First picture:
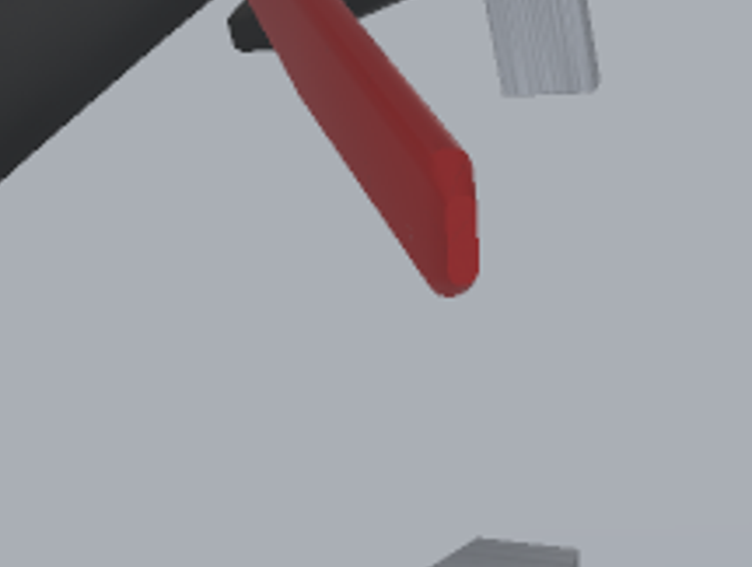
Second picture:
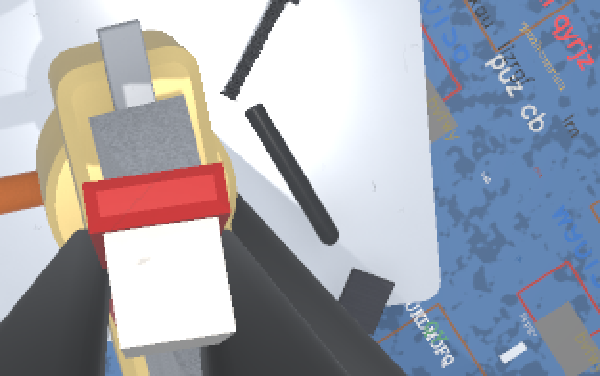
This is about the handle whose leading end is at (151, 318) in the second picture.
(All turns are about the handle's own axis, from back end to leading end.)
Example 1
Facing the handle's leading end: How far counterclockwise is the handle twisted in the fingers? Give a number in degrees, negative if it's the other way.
-8.8

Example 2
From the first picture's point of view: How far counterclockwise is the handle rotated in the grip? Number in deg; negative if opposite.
-8.8

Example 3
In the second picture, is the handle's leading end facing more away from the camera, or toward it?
Away

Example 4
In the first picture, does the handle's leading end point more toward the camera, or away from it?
Toward
